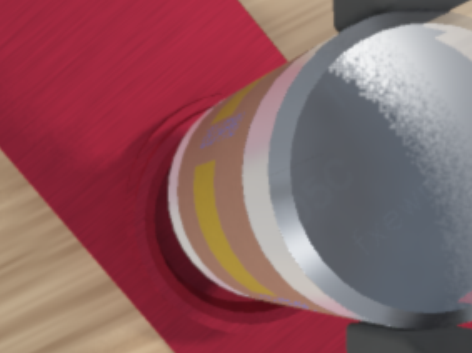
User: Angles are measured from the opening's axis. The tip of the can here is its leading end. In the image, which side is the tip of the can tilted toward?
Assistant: Left
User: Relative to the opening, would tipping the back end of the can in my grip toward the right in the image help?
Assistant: No
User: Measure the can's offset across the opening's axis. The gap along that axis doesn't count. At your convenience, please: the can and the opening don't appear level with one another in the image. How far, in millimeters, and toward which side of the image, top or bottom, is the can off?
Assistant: Toward the top, 7.9 mm
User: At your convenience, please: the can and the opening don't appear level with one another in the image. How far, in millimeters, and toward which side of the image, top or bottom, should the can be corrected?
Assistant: Toward the bottom, 7.9 mm
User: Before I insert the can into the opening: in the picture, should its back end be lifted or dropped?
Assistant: Dropped
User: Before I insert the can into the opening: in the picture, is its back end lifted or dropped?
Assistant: Lifted
